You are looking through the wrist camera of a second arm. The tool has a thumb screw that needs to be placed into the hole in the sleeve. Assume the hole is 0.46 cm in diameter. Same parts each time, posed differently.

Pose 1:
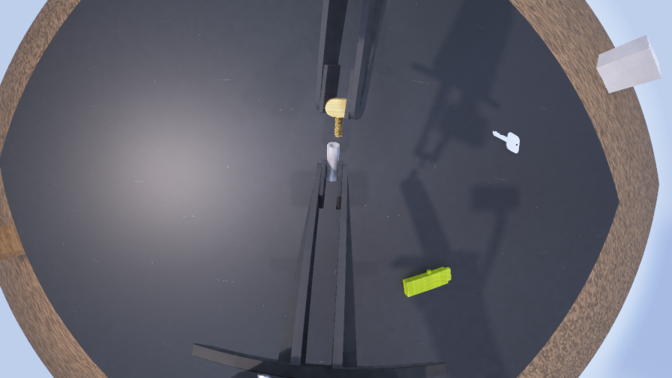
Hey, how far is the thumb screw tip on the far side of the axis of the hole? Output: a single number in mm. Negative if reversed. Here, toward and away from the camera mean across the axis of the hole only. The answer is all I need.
+1.0
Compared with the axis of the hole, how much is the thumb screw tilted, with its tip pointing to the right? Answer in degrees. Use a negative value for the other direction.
0

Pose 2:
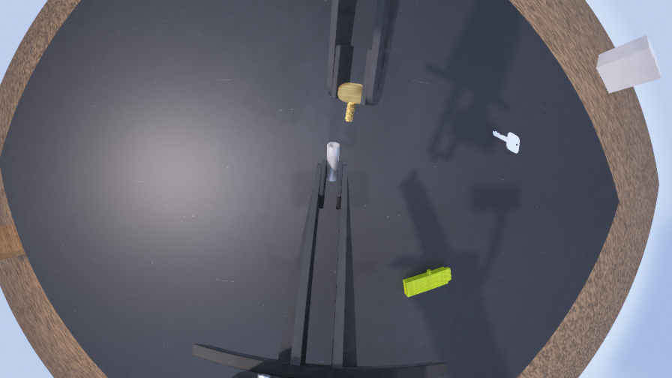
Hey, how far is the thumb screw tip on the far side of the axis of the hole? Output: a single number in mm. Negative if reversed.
-3.9
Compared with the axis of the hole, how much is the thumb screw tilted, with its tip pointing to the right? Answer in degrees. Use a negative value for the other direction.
-4

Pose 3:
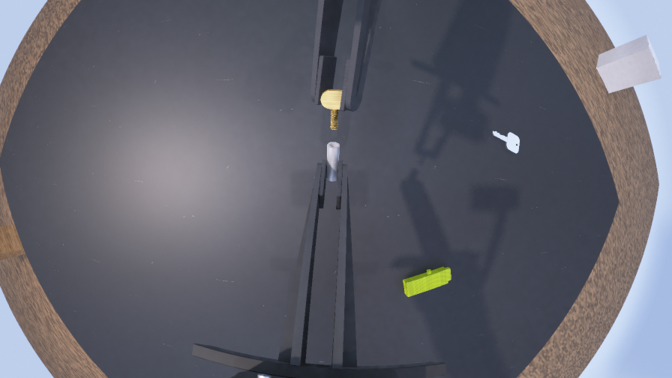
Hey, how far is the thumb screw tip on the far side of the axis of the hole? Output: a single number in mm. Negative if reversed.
0.0
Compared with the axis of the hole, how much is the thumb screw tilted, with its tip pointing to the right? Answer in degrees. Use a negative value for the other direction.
0

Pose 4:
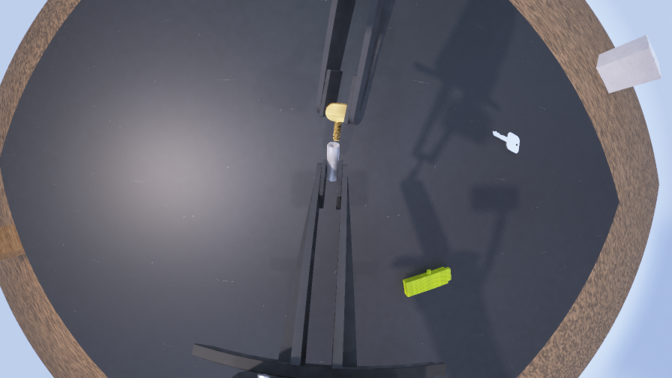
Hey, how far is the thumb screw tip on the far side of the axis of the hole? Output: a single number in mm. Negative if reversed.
+2.4
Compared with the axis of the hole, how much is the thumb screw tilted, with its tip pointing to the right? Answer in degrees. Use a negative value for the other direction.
-3

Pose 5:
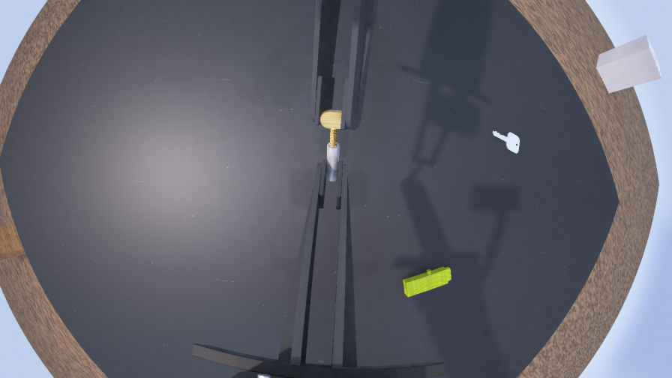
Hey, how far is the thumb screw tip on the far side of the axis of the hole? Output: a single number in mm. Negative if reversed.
-1.5
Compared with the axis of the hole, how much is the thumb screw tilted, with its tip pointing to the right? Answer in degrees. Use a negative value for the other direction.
-1

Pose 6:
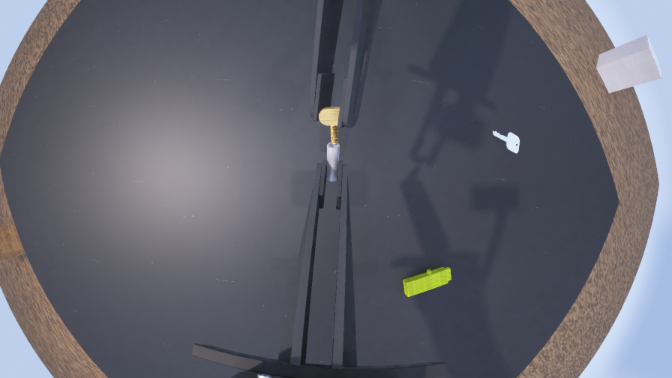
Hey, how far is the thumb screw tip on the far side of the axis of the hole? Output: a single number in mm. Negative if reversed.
+1.1
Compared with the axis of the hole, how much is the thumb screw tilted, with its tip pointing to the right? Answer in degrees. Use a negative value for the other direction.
+6

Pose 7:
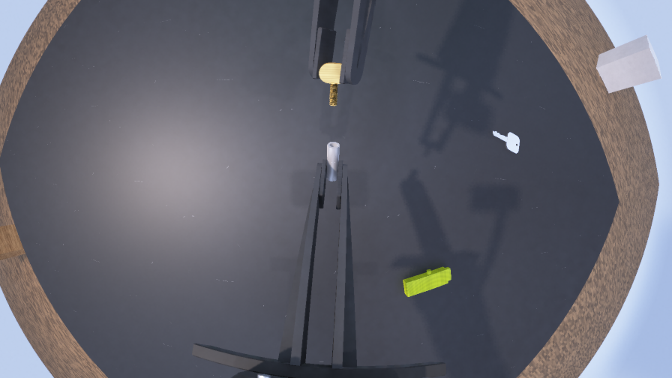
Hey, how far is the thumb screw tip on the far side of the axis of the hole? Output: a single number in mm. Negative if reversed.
-1.8
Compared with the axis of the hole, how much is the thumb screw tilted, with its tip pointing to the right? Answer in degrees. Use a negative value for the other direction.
0

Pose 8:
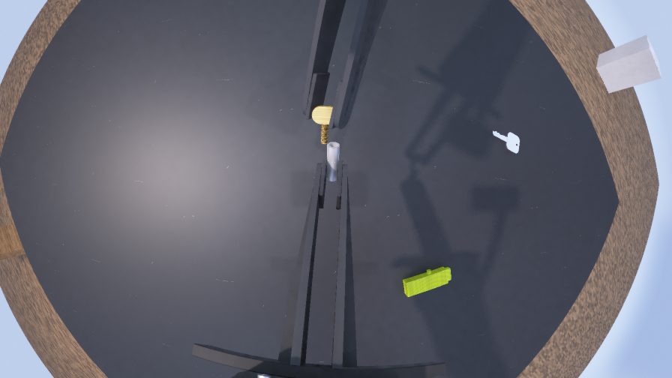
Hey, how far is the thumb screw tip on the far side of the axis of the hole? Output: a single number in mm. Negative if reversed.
+1.7
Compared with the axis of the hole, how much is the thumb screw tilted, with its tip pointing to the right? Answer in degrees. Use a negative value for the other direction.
-1
